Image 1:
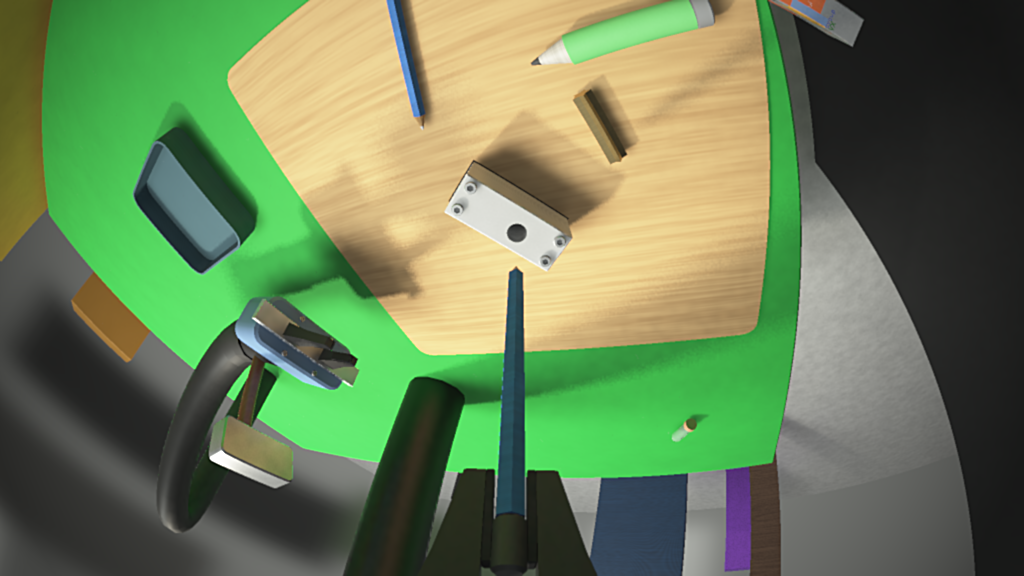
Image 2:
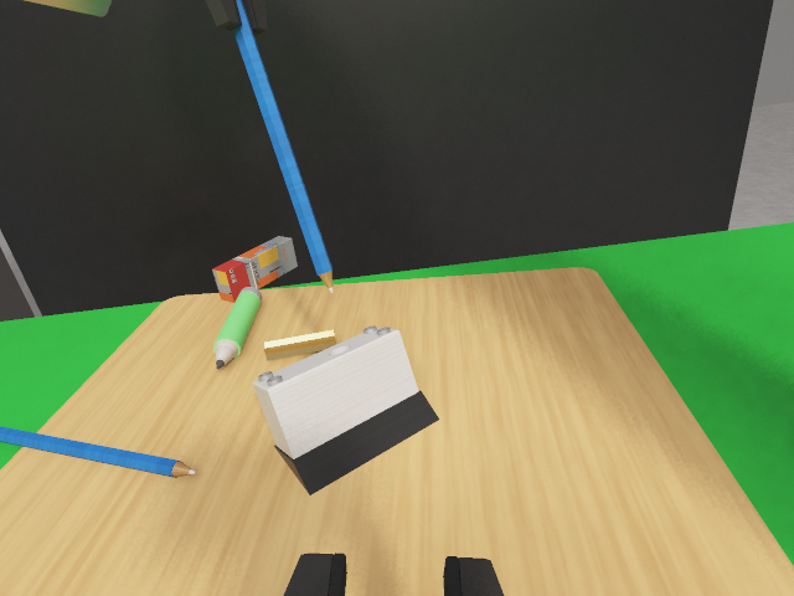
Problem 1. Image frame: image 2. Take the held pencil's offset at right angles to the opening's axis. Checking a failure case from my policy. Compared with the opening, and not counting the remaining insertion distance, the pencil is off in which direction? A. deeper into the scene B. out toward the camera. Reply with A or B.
B
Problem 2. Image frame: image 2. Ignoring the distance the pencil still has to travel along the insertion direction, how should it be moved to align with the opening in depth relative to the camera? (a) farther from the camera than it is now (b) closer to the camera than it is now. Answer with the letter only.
a
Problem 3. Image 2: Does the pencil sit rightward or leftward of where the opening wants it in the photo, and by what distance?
Rightward, 5.4 mm
